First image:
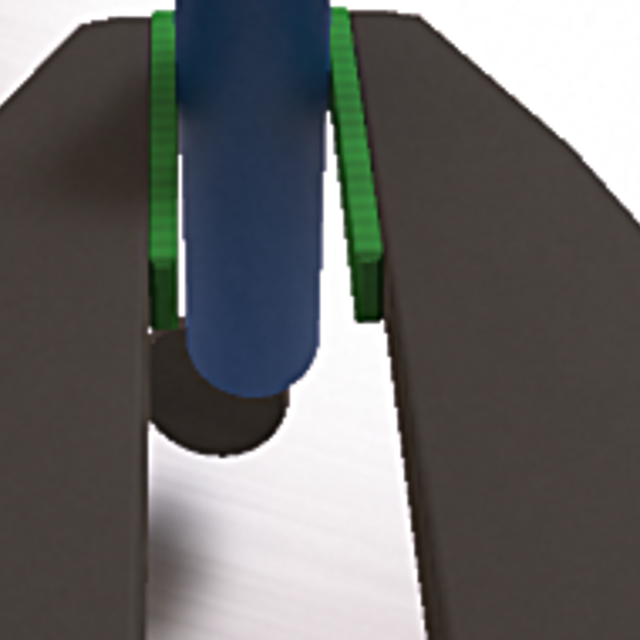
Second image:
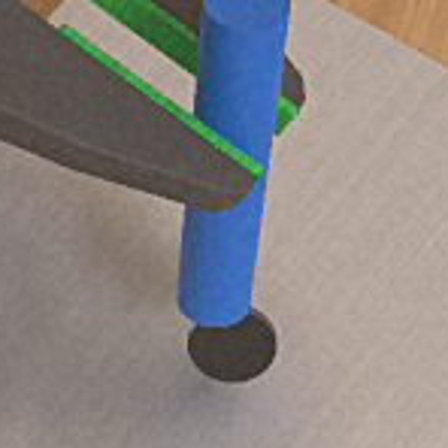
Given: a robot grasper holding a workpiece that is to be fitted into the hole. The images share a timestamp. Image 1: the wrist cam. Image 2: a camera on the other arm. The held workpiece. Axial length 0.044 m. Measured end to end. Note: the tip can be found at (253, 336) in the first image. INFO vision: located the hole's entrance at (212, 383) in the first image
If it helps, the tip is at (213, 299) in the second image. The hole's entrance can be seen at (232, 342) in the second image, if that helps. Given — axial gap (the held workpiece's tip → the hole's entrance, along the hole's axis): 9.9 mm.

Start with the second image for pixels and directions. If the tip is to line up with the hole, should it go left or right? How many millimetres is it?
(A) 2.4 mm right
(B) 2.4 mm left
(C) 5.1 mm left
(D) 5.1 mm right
A
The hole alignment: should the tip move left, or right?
right
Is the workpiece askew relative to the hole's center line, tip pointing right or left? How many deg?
left, 3 degrees
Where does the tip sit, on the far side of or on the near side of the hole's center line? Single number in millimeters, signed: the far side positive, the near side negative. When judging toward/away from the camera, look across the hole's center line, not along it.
0.4
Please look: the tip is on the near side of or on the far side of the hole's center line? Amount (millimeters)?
far side, 0.4 mm
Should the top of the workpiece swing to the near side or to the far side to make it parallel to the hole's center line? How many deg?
near side, 13 degrees
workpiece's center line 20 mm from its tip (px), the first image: (252, 158)
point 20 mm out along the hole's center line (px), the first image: (279, 214)
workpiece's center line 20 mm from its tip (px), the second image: (227, 176)
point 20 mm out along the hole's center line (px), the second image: (235, 258)
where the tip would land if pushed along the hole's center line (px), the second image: (212, 338)
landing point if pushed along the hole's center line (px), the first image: (220, 415)
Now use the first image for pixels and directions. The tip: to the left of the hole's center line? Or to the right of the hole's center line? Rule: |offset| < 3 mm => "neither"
neither
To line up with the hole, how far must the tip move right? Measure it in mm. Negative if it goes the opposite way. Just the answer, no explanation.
-1.4
